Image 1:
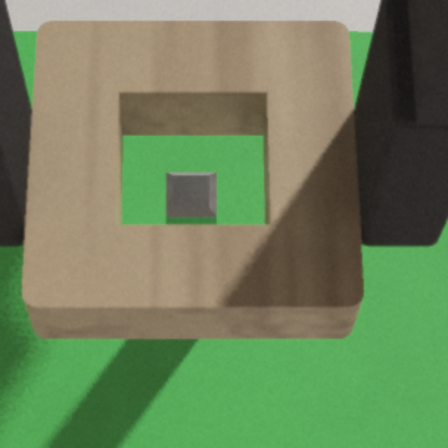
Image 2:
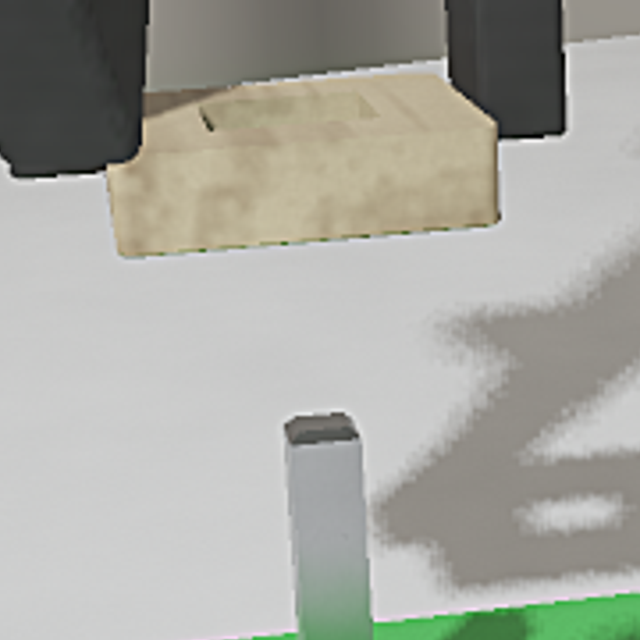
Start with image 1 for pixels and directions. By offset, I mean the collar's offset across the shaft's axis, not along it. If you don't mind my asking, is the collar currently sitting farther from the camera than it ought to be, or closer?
closer
